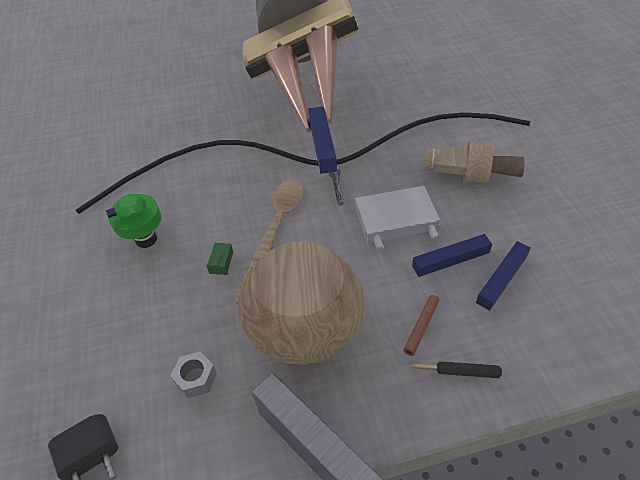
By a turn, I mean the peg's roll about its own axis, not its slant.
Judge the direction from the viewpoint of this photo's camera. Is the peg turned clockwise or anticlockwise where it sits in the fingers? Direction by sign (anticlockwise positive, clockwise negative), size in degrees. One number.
-19

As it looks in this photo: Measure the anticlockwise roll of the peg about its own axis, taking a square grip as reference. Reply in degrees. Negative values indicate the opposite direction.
-19
